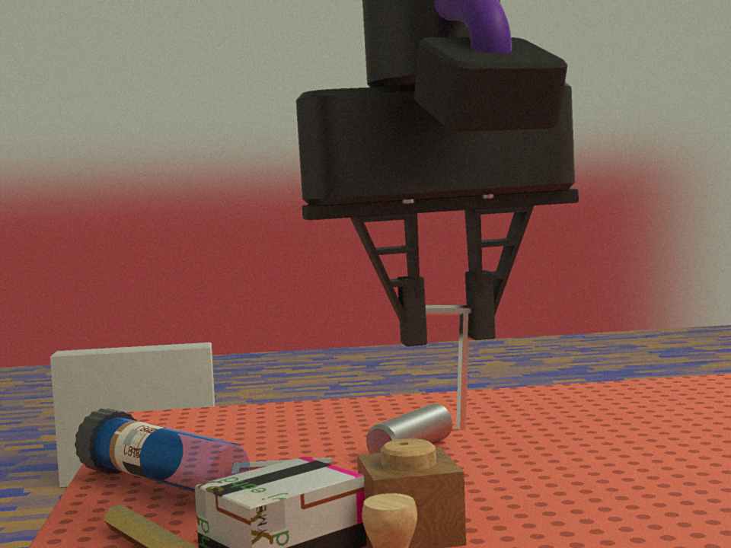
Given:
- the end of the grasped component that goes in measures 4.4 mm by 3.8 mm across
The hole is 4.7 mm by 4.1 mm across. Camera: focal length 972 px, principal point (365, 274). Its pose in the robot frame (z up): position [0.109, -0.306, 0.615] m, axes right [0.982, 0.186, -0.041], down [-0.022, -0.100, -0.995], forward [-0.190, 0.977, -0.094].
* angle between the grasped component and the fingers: 5°
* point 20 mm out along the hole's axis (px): (401, 398)

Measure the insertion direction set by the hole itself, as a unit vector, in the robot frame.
[0.00, 0.00, -1.00]

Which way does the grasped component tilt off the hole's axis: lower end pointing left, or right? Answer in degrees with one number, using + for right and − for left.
-4

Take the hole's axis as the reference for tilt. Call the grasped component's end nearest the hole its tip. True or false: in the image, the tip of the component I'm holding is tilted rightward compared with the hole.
False

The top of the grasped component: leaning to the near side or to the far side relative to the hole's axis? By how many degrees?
1° to the far side

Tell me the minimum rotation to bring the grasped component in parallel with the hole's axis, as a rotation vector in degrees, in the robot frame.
[1, -3, 0]
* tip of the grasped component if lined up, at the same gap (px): (403, 432)
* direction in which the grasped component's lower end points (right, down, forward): [-0.02, 1.00, 0.09]

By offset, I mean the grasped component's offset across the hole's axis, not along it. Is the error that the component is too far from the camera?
Yes

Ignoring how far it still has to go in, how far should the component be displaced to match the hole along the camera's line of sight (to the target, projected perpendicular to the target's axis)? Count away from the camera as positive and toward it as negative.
-2.8 mm

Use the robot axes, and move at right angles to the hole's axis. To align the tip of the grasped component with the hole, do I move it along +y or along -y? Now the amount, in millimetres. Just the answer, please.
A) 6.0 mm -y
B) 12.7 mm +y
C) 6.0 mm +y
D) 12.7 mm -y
A

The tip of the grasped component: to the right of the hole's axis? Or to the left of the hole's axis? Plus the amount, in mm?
25.1 mm right

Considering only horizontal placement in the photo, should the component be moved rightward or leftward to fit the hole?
It should be moved leftward.
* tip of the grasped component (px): (461, 429)

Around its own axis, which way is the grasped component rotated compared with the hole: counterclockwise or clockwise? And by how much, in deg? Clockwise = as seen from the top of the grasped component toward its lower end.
Can't tell exactly from this view: probably between 25° clockwise and 22° counterclockwise. I'd look again from closer, or from another side.
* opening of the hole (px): (403, 443)
